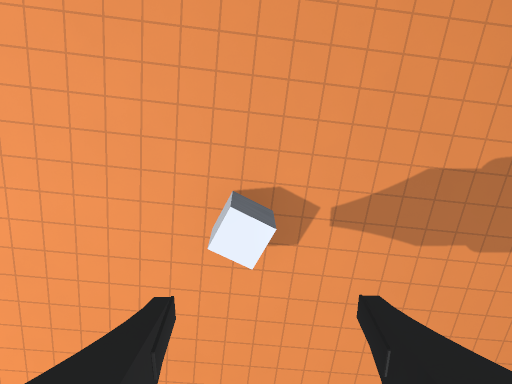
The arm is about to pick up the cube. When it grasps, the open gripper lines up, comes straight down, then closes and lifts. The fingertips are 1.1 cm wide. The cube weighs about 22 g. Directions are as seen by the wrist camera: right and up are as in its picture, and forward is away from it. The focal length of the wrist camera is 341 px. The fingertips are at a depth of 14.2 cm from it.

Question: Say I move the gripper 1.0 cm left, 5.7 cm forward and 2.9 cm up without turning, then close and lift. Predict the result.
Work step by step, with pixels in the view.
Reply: Open fingertips: (180, 224) and (310, 223)
Their height above the table: 2.1 cm
Way in: clear.
The fingers overlap it by 0.8 cm from their tips.
Width at the pads: 3.5 cm
Once gripped, the pads press on it about 10° from head-on.
Weight: about 22 g
Center of mass: (242, 228), 0.6 cm horizontally from the middle of where it's gripped
The pads can hold that.
Answer: It's held firmly, and lifts cleanly.
